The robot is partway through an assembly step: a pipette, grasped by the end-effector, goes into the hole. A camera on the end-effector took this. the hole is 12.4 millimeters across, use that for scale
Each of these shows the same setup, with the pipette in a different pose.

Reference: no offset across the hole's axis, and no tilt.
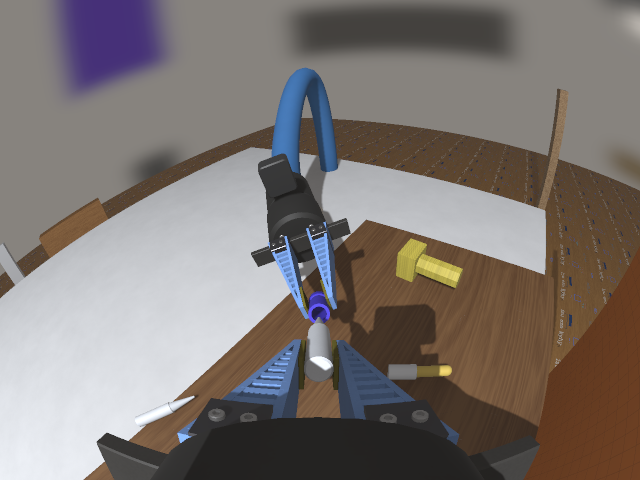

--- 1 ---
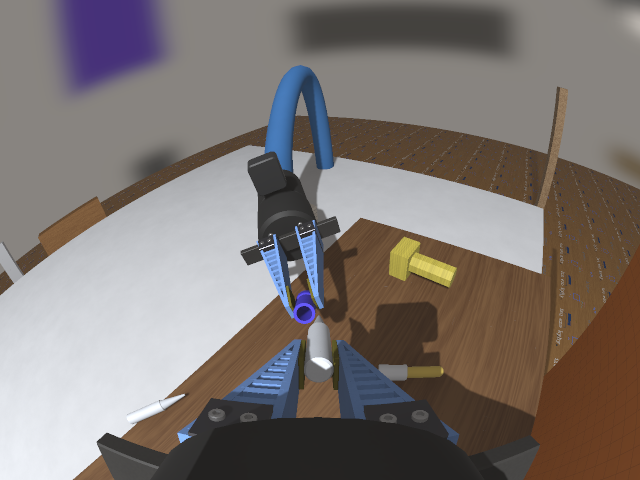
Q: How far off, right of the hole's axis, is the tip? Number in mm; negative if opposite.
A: 12

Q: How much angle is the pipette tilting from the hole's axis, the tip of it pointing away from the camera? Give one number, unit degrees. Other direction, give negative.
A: -0.6

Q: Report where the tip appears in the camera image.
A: (318, 316)

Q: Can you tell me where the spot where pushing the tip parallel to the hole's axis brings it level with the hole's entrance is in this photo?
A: (318, 313)

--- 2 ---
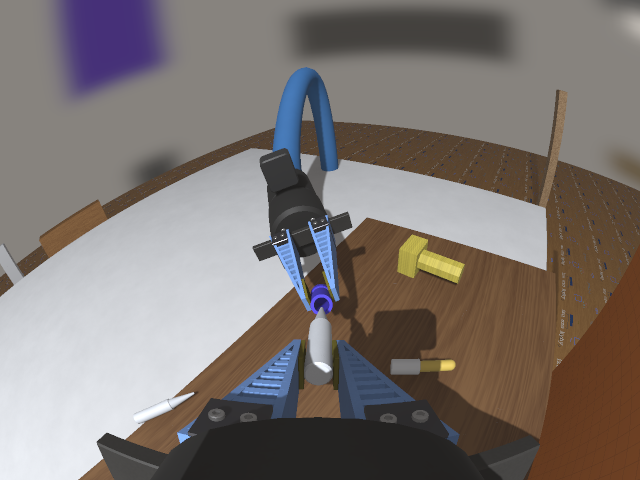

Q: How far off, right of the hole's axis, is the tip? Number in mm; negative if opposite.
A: 0

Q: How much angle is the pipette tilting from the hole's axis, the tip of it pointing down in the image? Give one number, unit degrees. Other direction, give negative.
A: -7.7

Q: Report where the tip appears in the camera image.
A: (321, 308)

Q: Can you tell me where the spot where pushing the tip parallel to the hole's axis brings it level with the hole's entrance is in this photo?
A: (321, 305)

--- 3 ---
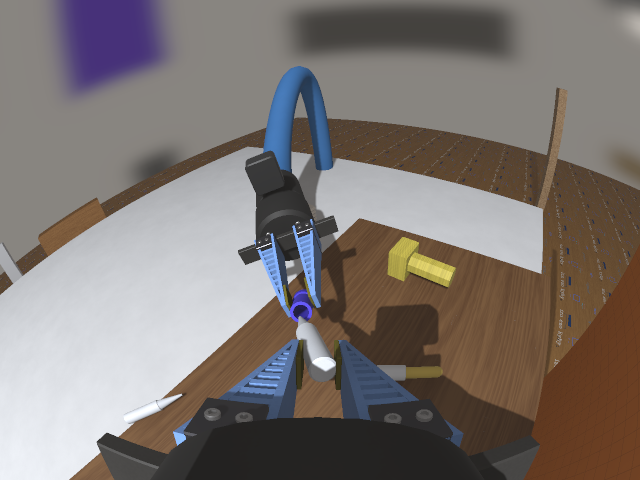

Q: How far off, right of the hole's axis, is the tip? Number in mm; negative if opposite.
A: 0

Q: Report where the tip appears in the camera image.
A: (300, 317)

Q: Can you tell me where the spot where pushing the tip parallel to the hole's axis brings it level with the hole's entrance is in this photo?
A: (301, 314)
